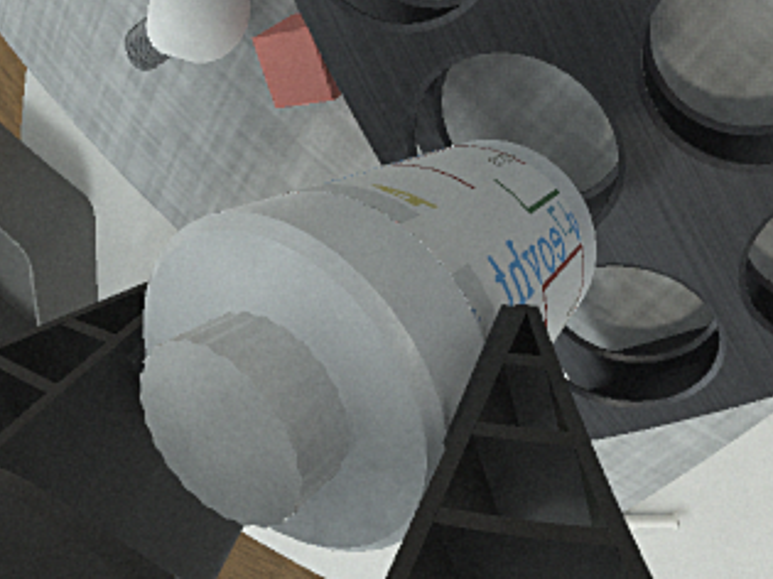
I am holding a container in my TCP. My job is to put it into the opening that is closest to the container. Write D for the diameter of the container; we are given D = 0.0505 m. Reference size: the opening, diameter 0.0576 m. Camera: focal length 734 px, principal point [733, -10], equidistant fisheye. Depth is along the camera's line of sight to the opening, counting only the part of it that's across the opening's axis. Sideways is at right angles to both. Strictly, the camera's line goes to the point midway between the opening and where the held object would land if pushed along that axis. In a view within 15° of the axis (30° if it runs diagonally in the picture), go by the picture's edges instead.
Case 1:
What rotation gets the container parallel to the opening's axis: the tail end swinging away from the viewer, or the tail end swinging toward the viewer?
away

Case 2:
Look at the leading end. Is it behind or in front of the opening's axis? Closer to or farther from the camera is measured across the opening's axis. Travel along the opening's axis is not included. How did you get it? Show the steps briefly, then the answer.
Leading end at [498, 239], opening at [511, 155]
Gap along the axis ≈ 22.9 mm
Pushed straight in, it lands at [519, 192]
Its miss has a component of 29.7 px away from the viewer
Scale that way ≈ 3.05 px/mm
Offset = 29.7 / 3.05 = 9.7 mm
So: behind

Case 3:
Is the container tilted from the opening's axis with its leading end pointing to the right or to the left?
right

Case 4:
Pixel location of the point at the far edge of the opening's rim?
[475, 230]

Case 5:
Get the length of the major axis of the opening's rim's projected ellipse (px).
214 px

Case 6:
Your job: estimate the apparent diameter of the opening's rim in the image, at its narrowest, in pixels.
179 px

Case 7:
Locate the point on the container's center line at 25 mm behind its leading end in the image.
[461, 266]

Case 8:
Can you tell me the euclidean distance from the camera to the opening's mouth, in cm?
20.0 cm

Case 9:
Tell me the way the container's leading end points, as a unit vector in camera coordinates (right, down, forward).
[0.02, 0.09, 1.00]
